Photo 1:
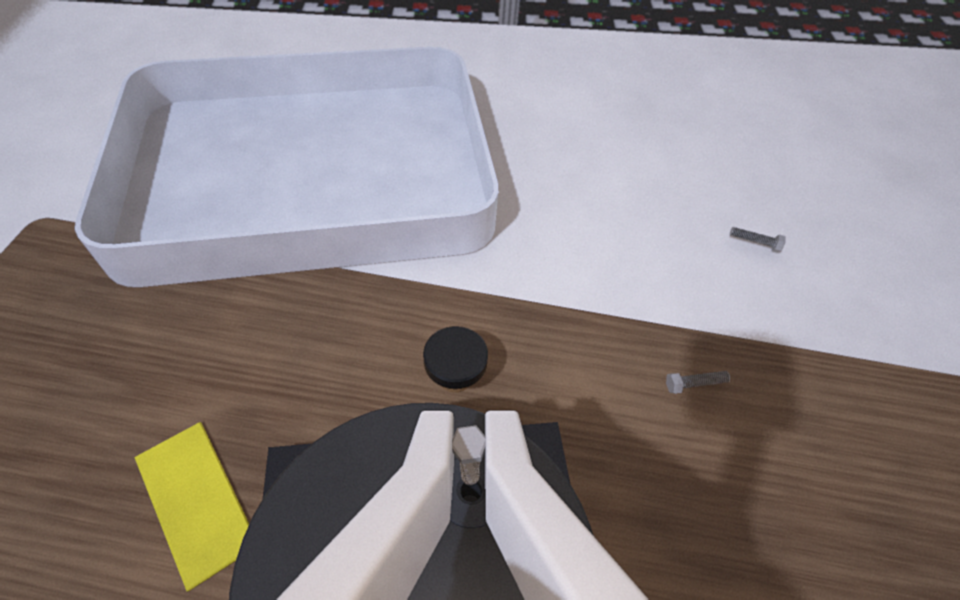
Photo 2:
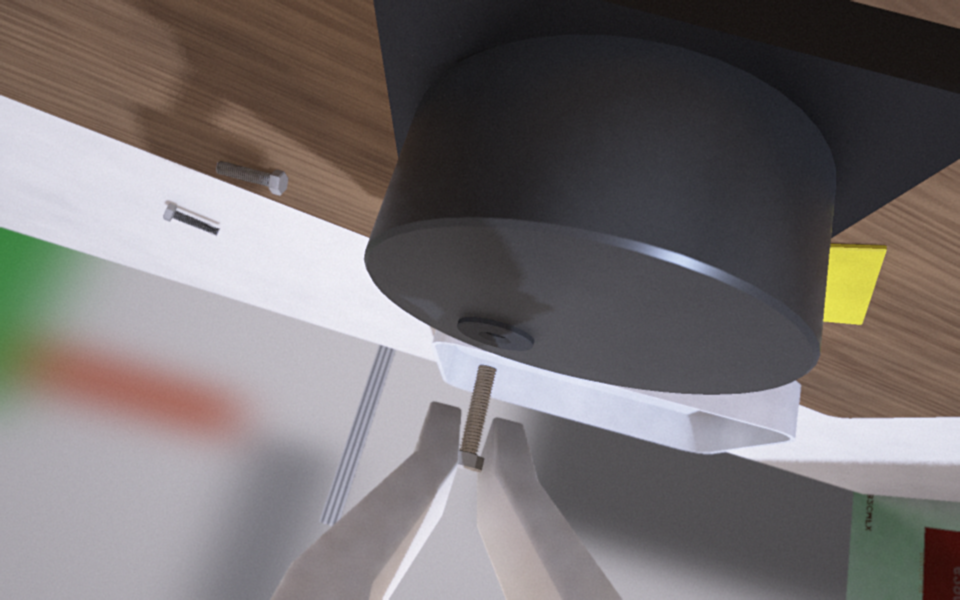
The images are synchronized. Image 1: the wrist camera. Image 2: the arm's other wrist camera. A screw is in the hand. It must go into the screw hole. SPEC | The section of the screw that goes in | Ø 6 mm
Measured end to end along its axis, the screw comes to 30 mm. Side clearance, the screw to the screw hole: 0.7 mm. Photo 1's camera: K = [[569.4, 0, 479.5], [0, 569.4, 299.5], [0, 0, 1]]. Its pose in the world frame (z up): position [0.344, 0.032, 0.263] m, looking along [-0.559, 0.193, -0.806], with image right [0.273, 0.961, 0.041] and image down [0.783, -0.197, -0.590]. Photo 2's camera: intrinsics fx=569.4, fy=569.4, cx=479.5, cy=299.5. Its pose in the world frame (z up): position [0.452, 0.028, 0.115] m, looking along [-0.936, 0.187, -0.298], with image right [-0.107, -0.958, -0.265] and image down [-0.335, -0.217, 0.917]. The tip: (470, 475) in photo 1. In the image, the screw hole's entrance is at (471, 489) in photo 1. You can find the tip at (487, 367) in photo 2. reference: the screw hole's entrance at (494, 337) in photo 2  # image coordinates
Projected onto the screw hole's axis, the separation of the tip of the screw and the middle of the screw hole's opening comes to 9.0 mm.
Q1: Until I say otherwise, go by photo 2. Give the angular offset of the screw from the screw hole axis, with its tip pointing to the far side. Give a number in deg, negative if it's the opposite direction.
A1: 1
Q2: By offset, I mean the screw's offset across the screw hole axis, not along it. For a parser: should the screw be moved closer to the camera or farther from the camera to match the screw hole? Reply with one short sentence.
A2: It should be moved closer to the camera.
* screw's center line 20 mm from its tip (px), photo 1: (469, 454)
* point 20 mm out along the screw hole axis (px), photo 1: (473, 468)
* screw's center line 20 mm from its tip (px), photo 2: (472, 433)
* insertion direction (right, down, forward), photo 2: [0.27, -0.92, 0.30]
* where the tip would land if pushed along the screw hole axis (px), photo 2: (495, 339)
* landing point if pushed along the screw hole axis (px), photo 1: (469, 485)
